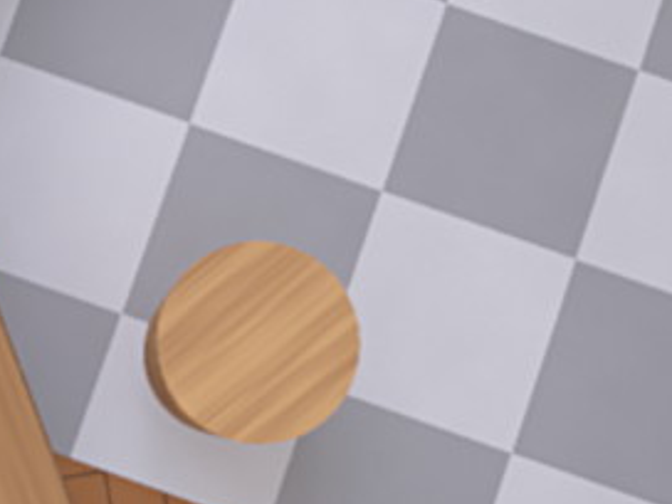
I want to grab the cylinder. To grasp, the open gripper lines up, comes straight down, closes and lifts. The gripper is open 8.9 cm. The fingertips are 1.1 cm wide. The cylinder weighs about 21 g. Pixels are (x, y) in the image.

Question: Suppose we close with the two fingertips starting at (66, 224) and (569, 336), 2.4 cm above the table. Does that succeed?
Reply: No
